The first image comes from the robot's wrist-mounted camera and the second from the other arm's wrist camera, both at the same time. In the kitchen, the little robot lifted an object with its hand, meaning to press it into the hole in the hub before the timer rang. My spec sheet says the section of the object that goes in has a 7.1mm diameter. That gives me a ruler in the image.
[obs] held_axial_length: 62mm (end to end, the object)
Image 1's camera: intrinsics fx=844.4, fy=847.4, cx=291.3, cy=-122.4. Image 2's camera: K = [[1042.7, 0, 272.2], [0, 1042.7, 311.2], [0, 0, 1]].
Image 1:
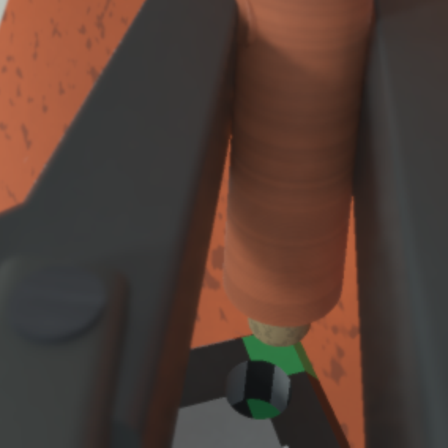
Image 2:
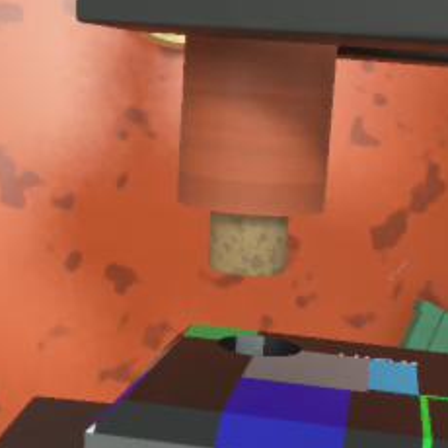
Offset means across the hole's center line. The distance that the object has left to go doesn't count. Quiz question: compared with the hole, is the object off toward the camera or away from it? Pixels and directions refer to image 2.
Away from it
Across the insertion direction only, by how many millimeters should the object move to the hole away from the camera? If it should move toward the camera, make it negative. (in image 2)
-3 mm
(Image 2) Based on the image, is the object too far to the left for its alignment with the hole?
Yes
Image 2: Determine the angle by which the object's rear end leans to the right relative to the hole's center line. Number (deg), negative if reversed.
-1
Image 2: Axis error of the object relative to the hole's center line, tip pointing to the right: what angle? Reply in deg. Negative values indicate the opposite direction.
1
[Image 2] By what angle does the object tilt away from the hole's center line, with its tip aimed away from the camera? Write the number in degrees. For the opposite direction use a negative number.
1
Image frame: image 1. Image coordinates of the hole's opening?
[258, 388]
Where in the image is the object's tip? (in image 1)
[279, 322]
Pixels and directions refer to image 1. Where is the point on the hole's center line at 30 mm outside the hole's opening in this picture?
[285, 157]
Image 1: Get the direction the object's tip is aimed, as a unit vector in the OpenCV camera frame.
[-0.07, 0.96, 0.28]
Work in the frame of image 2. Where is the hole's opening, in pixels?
[259, 345]
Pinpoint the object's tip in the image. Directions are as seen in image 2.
[246, 268]
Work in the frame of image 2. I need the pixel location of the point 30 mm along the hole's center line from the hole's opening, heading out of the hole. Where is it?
[291, 0]
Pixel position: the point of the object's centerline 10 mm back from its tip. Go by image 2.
[253, 158]
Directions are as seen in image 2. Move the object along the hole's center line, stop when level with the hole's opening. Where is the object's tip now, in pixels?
[240, 336]
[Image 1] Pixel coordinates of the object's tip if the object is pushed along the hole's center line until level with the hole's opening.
[273, 367]
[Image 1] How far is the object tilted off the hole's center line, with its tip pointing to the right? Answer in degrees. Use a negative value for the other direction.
2
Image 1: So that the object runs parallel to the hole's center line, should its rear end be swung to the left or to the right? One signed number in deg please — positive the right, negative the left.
2
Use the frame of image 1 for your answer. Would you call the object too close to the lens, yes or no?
No
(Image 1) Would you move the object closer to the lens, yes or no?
Yes
